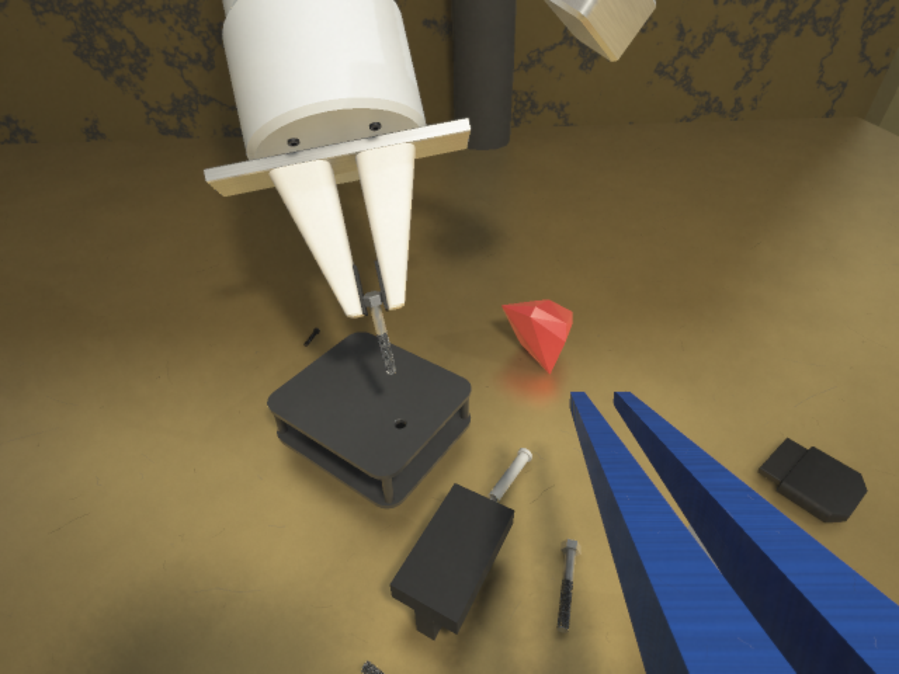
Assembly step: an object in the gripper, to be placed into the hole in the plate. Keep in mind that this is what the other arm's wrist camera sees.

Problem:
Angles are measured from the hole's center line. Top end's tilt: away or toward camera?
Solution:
away
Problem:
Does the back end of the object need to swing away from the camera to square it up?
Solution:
No
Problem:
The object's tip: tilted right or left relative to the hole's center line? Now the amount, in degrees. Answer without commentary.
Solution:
Right, 7 degrees
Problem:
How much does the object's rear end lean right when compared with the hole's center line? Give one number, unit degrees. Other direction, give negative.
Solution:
-7
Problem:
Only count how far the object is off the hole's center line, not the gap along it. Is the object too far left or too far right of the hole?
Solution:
left
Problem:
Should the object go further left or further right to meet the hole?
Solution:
right
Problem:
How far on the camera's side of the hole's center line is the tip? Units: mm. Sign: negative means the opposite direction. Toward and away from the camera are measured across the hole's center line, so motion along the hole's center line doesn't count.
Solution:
2
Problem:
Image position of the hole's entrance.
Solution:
[400, 423]
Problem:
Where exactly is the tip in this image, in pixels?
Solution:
[391, 371]
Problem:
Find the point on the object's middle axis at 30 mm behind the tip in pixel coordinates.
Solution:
[376, 313]
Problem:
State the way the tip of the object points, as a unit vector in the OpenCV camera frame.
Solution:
[0.17, 0.89, 0.41]
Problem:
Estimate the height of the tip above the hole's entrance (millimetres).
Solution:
38 mm
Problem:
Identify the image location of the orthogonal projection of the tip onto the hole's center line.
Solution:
[394, 369]
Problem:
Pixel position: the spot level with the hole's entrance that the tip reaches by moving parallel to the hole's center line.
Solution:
[397, 426]
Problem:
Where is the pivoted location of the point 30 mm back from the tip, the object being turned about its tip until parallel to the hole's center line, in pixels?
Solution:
[385, 321]
